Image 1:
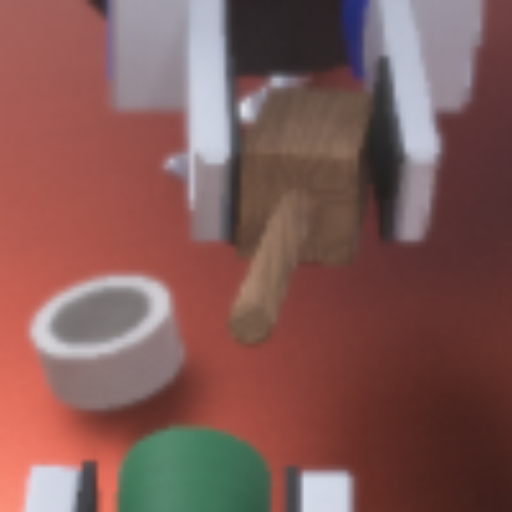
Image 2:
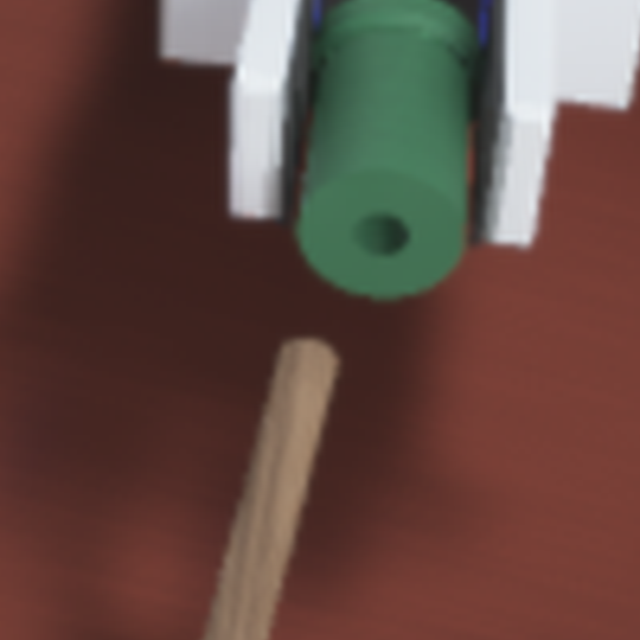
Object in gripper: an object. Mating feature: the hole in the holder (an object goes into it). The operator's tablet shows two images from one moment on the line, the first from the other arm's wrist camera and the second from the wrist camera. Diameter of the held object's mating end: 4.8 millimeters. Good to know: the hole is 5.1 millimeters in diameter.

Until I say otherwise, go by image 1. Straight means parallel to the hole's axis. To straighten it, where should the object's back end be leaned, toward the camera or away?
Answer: It should be leaned toward the camera.

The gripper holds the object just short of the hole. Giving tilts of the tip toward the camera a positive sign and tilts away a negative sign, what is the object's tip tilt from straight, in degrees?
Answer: +17°

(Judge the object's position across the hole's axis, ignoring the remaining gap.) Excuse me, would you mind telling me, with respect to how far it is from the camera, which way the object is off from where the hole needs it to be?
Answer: Too near the camera

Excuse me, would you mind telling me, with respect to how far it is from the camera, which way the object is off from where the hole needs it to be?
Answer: Too near the camera

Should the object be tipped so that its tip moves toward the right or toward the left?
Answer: Its tip should move toward the right.

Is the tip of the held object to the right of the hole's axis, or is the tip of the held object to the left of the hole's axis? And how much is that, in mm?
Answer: 4.9 mm right

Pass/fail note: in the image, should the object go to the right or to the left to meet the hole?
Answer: To the left
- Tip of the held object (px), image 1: [249, 327]
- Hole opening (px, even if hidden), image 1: [195, 482]
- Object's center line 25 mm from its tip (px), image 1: [280, 248]
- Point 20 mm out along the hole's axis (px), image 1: [203, 350]
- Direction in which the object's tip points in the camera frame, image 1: [-0.13, 0.31, -0.94]
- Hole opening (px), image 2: [381, 235]
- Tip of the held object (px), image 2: [311, 349]
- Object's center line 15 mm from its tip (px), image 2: [269, 508]
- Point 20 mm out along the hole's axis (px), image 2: [367, 388]
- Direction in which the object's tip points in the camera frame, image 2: [0.23, -0.88, 0.43]
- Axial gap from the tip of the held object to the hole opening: 19.7 mm
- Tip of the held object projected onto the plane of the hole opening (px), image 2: [329, 199]
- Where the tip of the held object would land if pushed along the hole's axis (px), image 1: [245, 457]
